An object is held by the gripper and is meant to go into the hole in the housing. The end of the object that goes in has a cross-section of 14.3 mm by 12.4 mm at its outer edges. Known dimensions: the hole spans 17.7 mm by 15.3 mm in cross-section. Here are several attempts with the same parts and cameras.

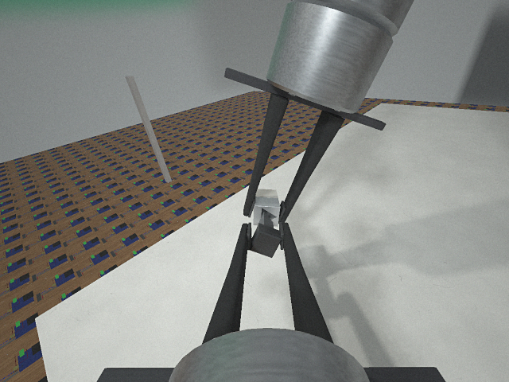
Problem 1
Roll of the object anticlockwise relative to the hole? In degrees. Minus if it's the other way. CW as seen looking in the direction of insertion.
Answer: -18.2
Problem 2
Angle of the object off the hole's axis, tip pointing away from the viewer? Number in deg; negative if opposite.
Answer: 2.1
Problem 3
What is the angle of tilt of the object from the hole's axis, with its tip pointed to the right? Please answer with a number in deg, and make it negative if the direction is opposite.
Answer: 1.9

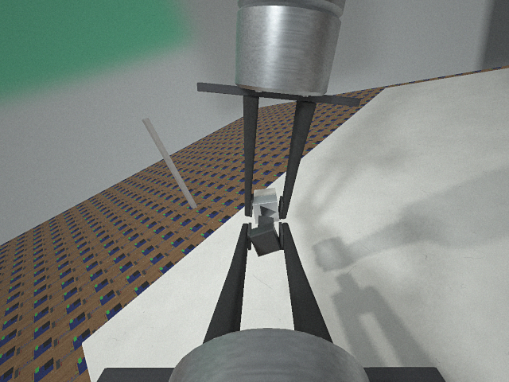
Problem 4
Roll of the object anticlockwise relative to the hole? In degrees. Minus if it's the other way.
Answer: 13.2
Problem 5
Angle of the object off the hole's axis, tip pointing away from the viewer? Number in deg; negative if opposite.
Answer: 2.1
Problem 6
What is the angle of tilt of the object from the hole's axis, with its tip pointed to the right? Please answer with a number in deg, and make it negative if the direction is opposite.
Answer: 0.0

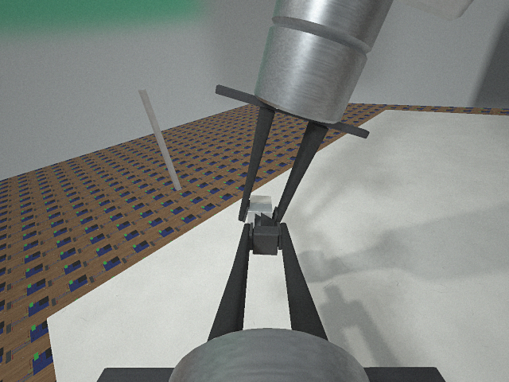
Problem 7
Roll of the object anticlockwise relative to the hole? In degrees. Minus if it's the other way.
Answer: 0.4
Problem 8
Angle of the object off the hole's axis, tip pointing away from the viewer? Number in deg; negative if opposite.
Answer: 0.4
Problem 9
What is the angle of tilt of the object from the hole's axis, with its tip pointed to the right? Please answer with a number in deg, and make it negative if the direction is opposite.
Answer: -0.2

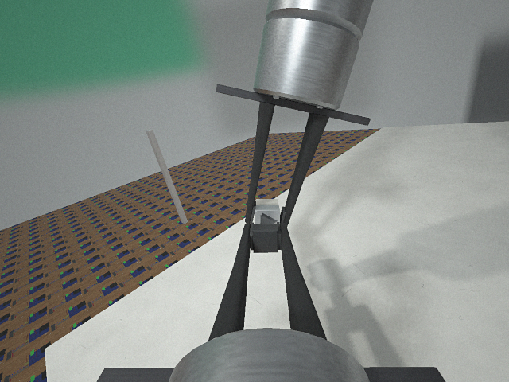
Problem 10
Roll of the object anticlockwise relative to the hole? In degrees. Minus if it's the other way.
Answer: 0.4
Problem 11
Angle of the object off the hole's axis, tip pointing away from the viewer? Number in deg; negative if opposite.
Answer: -0.5
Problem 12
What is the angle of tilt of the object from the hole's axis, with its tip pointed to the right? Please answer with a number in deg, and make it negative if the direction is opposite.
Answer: 0.0

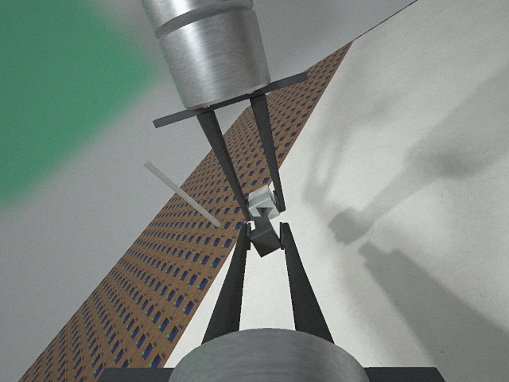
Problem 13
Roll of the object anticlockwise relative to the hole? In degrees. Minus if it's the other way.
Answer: -2.1
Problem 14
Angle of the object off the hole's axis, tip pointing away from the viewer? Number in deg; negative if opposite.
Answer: 1.9
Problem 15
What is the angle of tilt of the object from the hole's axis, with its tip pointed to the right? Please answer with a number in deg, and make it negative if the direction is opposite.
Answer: -4.9

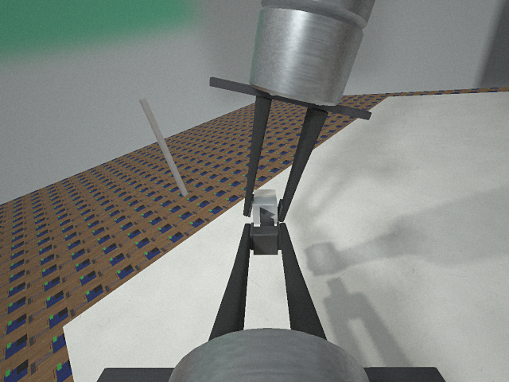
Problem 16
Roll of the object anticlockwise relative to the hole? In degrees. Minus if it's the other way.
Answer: 0.0
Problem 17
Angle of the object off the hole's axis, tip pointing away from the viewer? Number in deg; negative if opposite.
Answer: 0.0
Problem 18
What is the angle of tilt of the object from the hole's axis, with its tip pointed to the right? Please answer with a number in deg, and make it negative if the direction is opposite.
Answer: 0.0

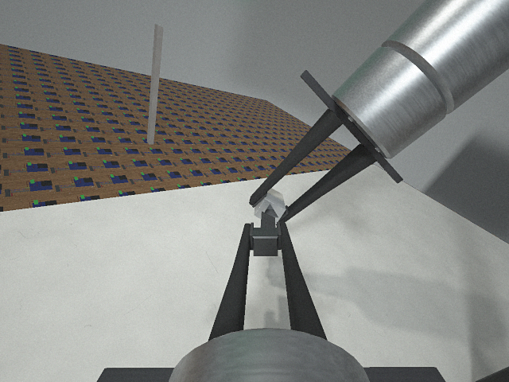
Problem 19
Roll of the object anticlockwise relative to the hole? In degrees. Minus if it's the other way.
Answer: 31.1
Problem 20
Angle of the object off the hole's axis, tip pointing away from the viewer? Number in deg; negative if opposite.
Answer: -4.8
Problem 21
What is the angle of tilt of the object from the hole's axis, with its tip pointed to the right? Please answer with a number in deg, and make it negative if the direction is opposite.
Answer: 1.8

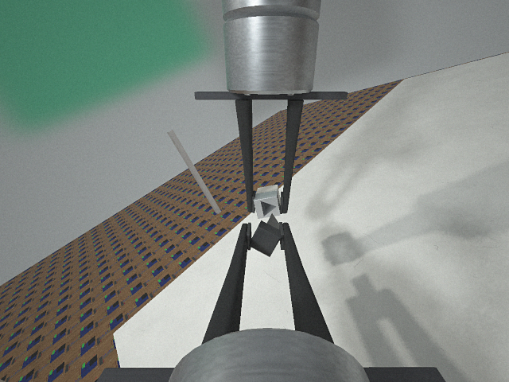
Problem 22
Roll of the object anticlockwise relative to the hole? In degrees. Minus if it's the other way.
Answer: -36.5
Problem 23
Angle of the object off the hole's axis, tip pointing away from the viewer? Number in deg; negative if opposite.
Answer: 2.3
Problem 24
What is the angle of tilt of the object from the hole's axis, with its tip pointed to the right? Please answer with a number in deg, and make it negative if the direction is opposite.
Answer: 6.8
